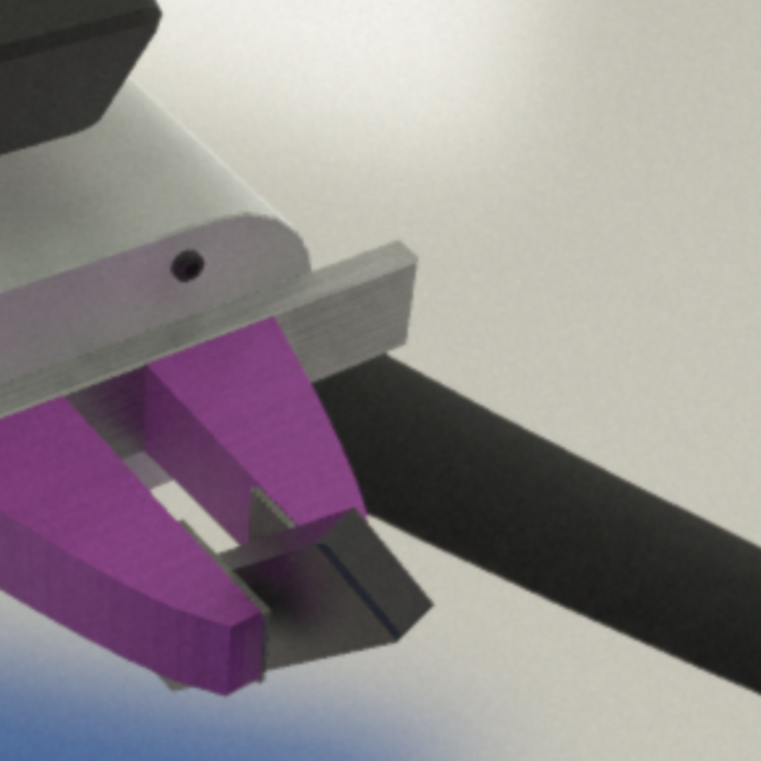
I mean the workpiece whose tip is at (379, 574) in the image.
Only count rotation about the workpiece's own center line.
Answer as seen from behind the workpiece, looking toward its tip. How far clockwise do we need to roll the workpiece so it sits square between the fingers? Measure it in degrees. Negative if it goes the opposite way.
-16
